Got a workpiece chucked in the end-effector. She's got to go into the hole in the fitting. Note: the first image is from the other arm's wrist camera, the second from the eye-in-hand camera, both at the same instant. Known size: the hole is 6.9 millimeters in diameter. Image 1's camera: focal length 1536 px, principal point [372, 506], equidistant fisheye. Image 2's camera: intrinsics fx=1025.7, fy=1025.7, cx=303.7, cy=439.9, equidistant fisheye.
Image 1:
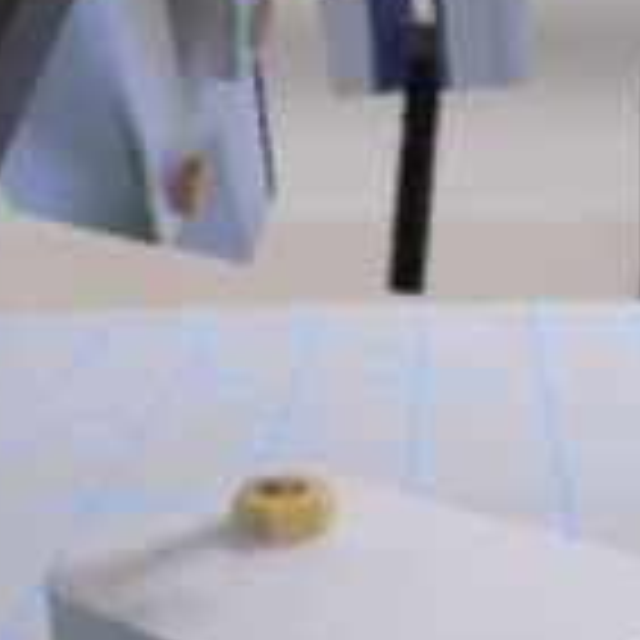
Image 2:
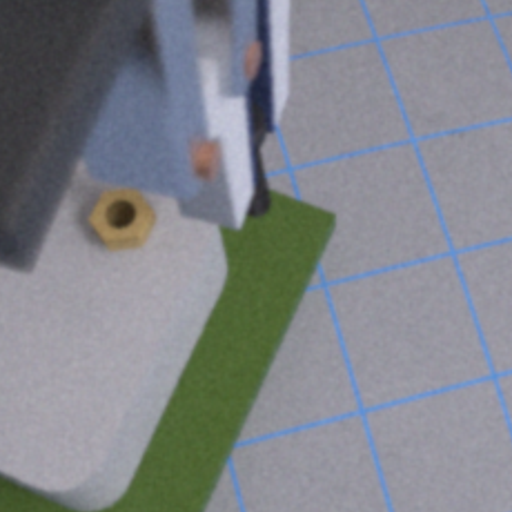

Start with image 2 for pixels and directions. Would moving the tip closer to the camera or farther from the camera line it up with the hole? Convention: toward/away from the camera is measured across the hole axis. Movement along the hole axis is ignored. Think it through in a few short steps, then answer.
Image 2: tip at [255, 203], hole at [120, 214]
Image 1: tip at [405, 290], hole at [282, 489]
Let g be the gap along the axis, d the offset away from image 2's camera, and s the offset to the right in image 2
s ≈ 26.2 mm
In image 2 it looks -8.1 mm out along the axis: 0.46 g + 0.88 d - 0.12 s = -8.1
In image 1 it looks 27.9 mm out along the axis: 0.94 g + 0.03 d + 0.33 s = 27.9
Solving: g = 21.0 mm, d = -16.6 mm
=> Farther
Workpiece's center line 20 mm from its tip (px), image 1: [417, 154]
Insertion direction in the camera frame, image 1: [0.02, 0.94, 0.34]
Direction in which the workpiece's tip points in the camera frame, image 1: [-0.08, 0.92, 0.39]
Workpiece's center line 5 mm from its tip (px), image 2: [253, 194]
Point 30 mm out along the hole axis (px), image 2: [91, 146]
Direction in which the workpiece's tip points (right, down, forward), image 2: [0.04, 0.10, 0.99]
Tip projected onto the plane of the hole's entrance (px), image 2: [261, 247]
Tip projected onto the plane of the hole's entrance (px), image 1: [408, 428]
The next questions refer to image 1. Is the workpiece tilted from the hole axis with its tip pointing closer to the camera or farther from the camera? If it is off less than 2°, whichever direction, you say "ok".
Farther
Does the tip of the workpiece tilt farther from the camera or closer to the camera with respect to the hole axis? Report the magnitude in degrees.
3° farther
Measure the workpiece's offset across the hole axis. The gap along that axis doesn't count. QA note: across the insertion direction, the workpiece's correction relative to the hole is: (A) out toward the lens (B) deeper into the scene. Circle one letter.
A
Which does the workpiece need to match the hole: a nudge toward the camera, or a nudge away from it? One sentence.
It needs a nudge toward the camera.
